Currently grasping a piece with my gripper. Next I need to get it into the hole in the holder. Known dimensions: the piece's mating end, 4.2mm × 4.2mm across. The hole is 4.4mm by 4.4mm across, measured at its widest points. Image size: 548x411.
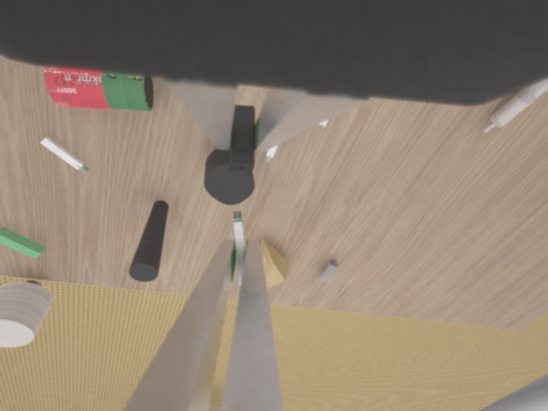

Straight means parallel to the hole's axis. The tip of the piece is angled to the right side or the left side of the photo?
It is angled to the left side.
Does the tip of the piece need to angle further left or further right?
Further right
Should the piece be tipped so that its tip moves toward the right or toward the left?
Its tip should move toward the right.
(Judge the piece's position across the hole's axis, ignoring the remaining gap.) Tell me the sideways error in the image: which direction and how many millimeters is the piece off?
Left, 2 mm
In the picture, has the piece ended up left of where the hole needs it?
Yes
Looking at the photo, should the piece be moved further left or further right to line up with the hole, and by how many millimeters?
Further right, 2 mm
